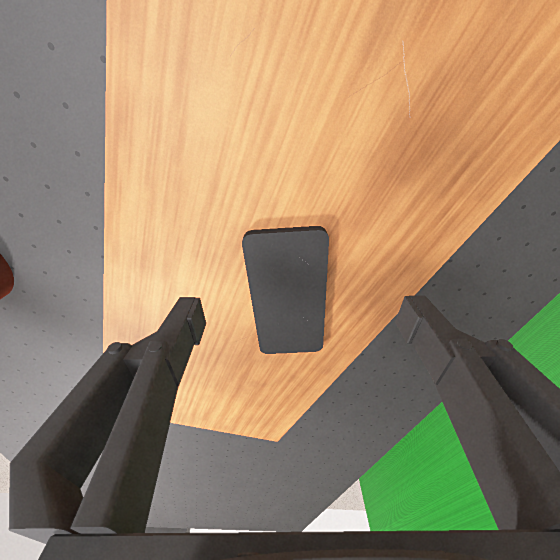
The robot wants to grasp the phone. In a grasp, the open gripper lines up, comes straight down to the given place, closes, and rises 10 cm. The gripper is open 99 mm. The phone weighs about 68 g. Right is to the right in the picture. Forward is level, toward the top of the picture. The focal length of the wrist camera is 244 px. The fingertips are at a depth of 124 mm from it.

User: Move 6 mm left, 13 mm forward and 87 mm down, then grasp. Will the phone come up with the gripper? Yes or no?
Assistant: No

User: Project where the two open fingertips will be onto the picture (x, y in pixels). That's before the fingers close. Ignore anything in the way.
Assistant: (221, 221) and (350, 220)

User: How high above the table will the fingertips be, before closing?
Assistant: 4 mm

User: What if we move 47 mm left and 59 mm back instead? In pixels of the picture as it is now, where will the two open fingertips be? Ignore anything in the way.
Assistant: (147, 379) and (301, 378)

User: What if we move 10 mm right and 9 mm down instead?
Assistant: (226, 298) and (410, 297)

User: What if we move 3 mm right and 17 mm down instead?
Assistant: (215, 289) and (391, 288)

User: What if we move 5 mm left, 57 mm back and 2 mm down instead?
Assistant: (213, 374) and (366, 373)
